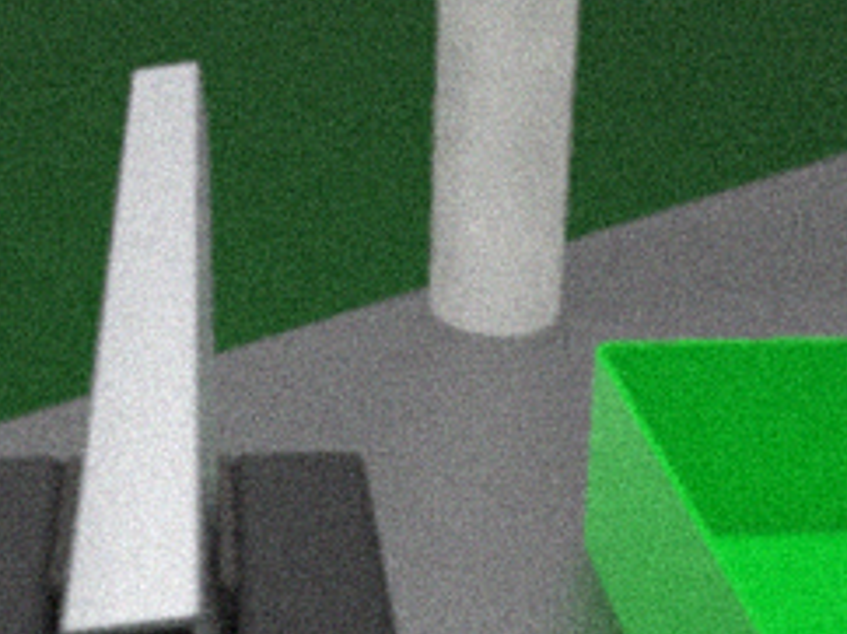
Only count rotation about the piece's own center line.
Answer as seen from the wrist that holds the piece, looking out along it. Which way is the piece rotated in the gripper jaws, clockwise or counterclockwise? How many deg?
8° counterclockwise
